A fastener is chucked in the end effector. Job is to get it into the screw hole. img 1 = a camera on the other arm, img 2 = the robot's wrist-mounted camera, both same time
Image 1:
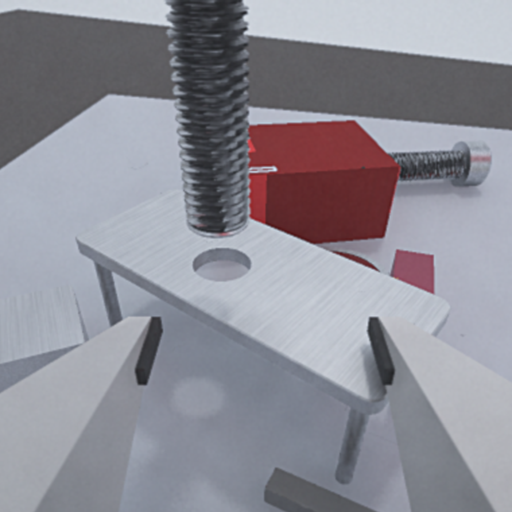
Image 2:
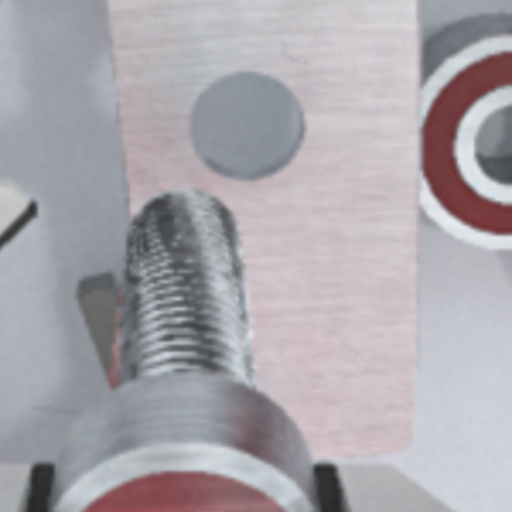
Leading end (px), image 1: (217, 222)
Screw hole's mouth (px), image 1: (222, 263)
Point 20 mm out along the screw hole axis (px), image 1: (219, 202)
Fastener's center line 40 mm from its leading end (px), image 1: (208, 36)
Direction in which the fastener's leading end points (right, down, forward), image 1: [-0.02, 0.75, 0.66]
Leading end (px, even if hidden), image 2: (183, 239)
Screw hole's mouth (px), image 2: (246, 127)
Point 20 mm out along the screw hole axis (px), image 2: (253, 172)
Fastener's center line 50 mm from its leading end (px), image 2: (184, 434)
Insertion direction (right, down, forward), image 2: [0.00, -0.58, 0.82]
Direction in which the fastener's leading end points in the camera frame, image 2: [0.00, -0.57, 0.82]
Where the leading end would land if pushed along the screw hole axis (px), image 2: (183, 183)
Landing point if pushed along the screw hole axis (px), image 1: (221, 291)
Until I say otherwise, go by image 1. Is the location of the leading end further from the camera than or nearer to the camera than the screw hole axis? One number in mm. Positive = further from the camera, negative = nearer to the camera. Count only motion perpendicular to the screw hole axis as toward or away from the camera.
-13
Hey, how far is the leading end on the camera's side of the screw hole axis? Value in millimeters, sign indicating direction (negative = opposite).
13
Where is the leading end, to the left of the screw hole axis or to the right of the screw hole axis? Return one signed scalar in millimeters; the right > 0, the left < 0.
-1
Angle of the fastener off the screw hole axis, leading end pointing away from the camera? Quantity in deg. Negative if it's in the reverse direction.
0
